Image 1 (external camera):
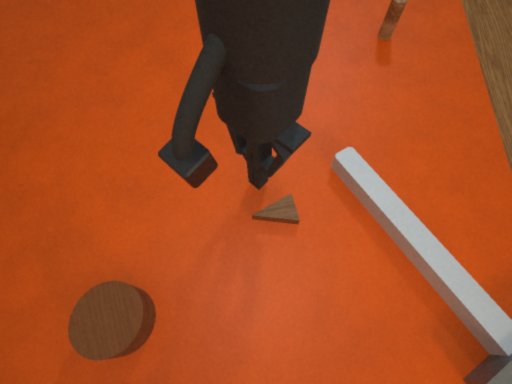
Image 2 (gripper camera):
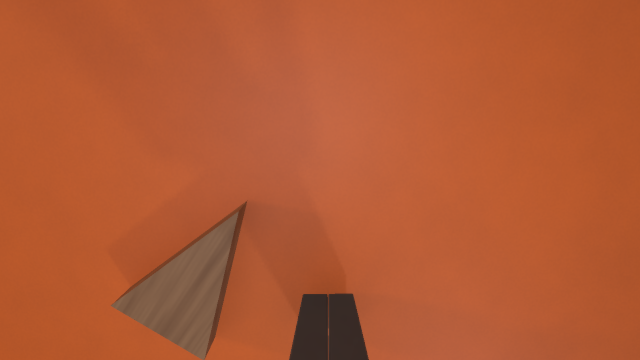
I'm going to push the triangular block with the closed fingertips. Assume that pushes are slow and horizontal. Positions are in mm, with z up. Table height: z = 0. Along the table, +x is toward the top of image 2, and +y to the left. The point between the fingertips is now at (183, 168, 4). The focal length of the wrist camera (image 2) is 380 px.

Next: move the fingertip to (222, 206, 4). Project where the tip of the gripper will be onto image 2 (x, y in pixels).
(208, 204)

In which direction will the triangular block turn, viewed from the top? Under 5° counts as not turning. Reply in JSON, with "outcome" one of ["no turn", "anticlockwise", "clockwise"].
{"outcome": "anticlockwise"}
